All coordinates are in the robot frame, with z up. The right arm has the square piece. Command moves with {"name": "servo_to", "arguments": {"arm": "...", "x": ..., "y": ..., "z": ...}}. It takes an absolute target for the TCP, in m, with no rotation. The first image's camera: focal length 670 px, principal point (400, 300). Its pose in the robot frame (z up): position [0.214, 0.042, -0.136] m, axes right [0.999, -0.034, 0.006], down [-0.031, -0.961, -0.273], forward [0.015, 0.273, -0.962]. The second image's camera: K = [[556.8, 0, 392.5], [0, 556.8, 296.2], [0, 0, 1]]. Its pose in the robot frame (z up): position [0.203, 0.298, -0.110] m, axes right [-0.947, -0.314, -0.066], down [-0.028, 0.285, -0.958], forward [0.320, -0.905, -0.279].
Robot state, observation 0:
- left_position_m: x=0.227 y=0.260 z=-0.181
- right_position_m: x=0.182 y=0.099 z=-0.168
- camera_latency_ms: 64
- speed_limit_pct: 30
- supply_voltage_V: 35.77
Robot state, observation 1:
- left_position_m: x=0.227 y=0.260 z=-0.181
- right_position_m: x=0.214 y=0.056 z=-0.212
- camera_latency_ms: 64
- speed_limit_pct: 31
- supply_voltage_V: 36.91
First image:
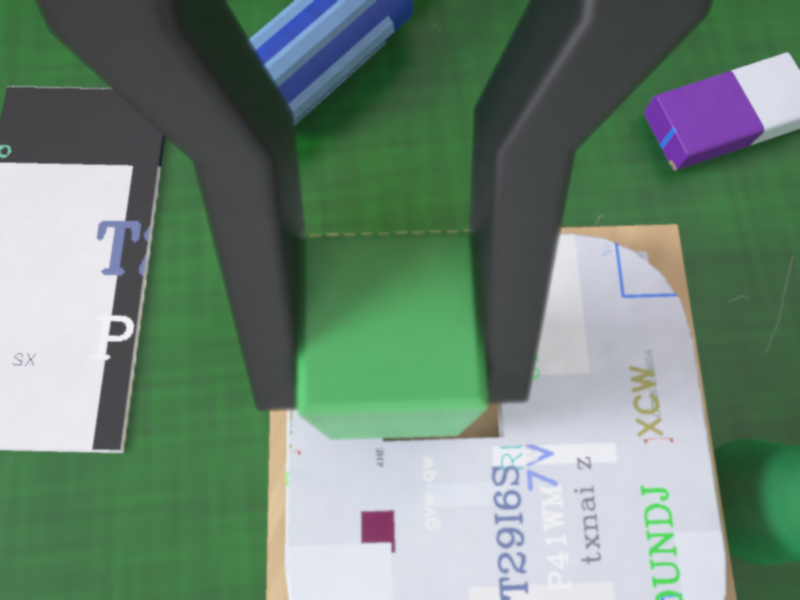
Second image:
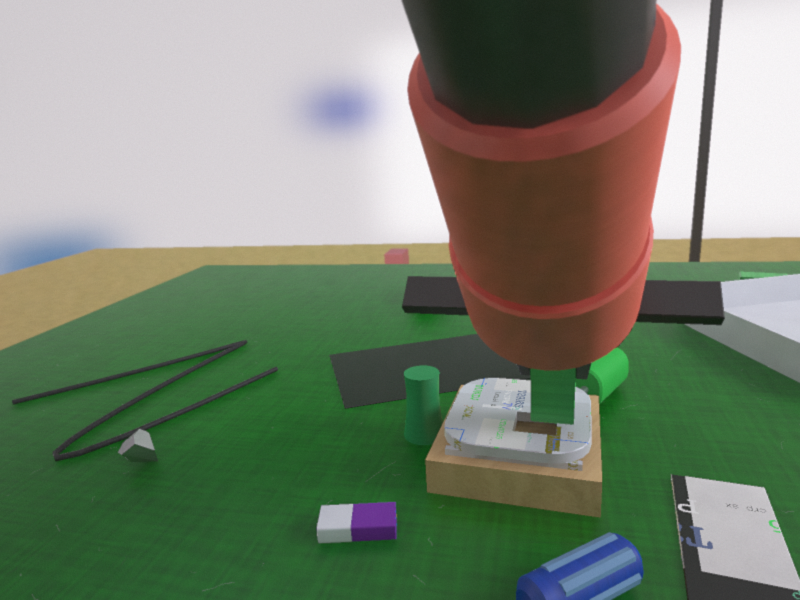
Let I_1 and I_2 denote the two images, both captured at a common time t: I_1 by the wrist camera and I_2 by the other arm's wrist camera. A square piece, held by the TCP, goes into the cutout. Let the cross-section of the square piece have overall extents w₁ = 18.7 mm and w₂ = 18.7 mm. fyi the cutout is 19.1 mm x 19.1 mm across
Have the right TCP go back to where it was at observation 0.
{"name": "servo_to", "arguments": {"arm": "right", "x": 0.182, "y": 0.099, "z": -0.168}}

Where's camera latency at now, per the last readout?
64 ms

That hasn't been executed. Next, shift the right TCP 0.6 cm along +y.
{"name": "servo_to", "arguments": {"arm": "right", "x": 0.214, "y": 0.062, "z": -0.212}}

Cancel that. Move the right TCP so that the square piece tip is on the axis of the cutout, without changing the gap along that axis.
{"name": "servo_to", "arguments": {"arm": "right", "x": 0.222, "y": 0.056, "z": -0.212}}
